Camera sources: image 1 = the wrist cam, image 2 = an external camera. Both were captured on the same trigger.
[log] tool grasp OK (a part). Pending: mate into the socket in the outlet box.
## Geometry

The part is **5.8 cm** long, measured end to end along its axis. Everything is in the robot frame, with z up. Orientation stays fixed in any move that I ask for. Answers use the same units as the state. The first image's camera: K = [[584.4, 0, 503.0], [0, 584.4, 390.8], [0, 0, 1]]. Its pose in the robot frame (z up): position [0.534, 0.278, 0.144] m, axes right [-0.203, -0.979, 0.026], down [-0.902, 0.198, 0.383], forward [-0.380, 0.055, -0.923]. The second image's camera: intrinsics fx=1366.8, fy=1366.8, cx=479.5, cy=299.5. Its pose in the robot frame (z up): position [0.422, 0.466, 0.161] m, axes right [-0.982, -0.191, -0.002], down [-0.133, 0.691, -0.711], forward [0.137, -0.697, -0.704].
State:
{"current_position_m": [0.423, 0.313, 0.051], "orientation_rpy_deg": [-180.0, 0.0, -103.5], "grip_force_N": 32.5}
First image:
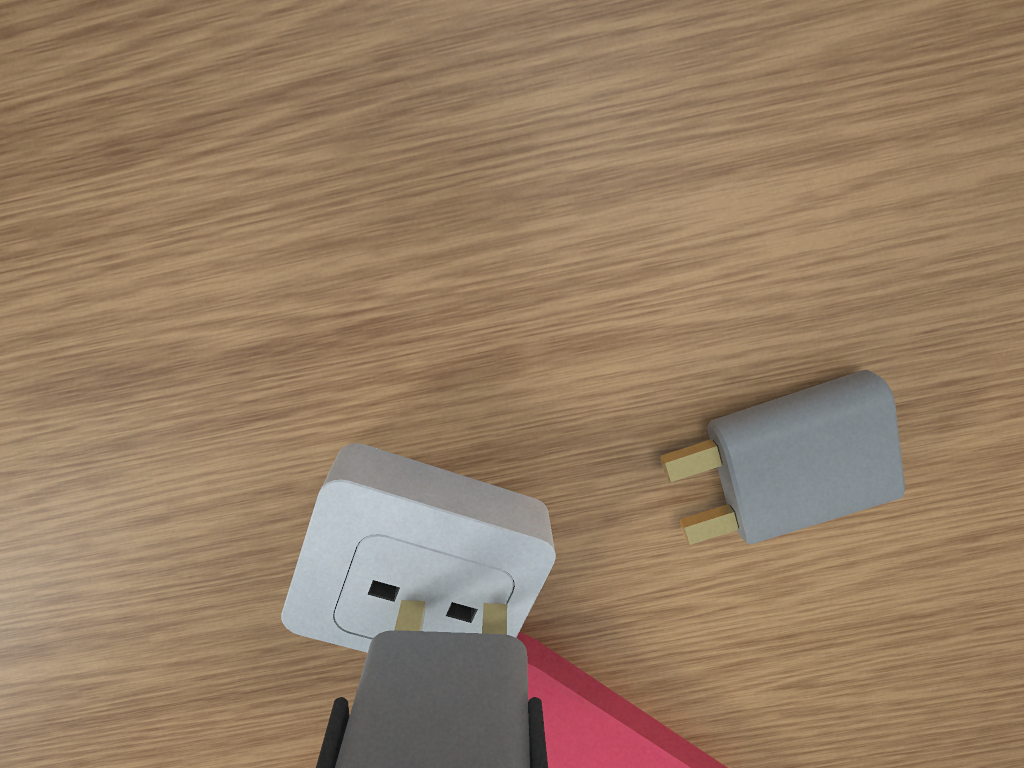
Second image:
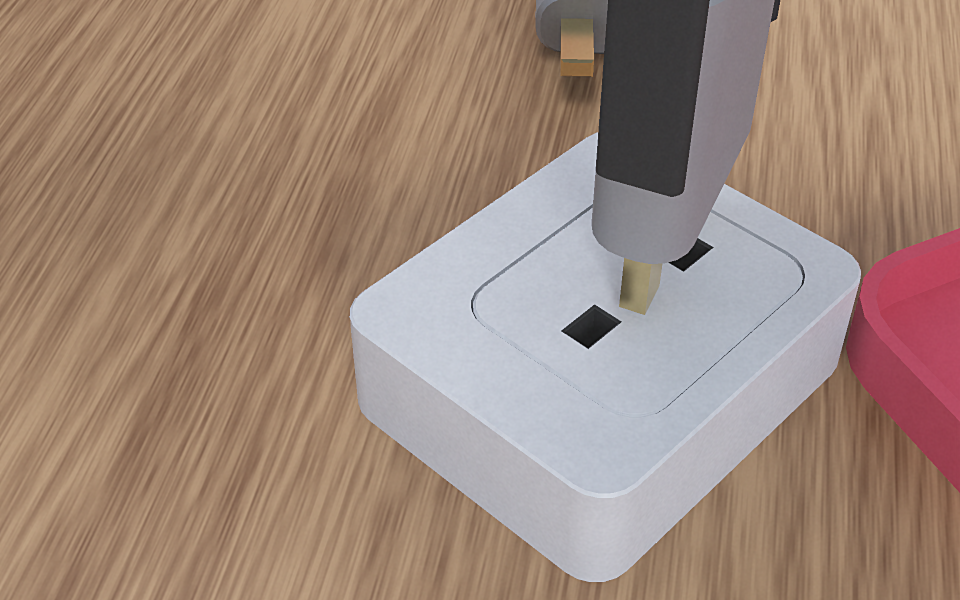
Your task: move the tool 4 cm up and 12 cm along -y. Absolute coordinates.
[0.423, 0.193, 0.091]
